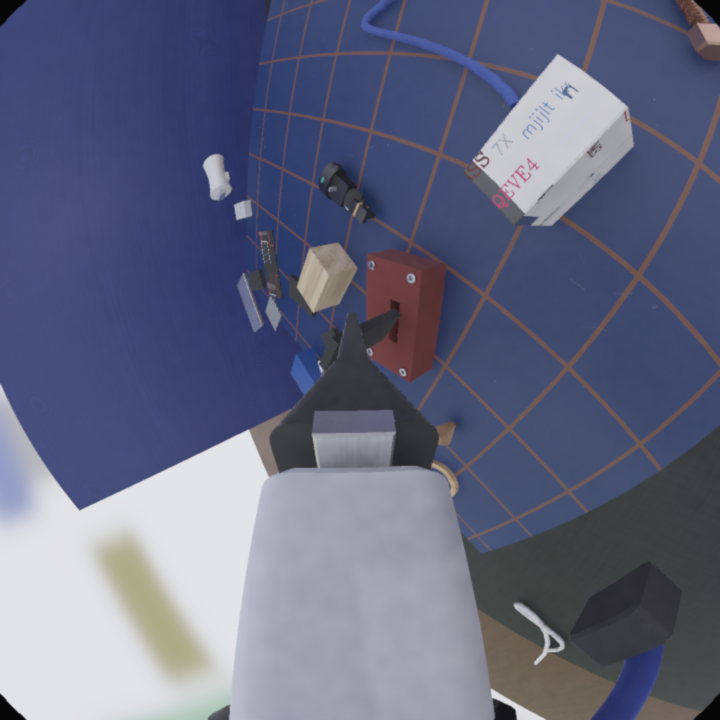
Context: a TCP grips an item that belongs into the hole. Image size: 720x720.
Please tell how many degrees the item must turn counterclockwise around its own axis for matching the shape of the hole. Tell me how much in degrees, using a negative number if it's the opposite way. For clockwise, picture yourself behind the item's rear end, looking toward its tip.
30
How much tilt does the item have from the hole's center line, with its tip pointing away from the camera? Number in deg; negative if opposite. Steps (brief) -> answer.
If it were straight, the item would be seen about 50° from end-on
It's seen about 47° from end-on
Its rear end leans 50 - 47 = 3° towards the camera, so its tip points away from the camera
Answer: 3
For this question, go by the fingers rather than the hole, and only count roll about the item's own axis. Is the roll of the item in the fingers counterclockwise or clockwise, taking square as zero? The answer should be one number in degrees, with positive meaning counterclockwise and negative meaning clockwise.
-30
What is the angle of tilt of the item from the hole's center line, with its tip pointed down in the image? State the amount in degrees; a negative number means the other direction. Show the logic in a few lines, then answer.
Tip at [388, 324]
30 mm back along its center line: [351, 343]
If it were straight, that would be at [348, 341]
The difference has a component of 2.7 px down in the image
At about 1.92 px/mm, that's 2.7 / 1.92 = 1.4 mm
Its rear end leans asin(1.4 / 30) = 3° that way, so its tip points up in the image
Answer: -3
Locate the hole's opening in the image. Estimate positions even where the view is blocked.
[393, 321]
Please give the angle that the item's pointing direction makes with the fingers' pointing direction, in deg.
47 degrees
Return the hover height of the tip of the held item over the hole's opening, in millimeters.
4.2 mm
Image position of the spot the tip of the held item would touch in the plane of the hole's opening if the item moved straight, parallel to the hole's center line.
[393, 322]
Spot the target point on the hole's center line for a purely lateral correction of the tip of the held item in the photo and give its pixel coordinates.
[388, 323]
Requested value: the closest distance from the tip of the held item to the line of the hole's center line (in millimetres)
0.6 mm
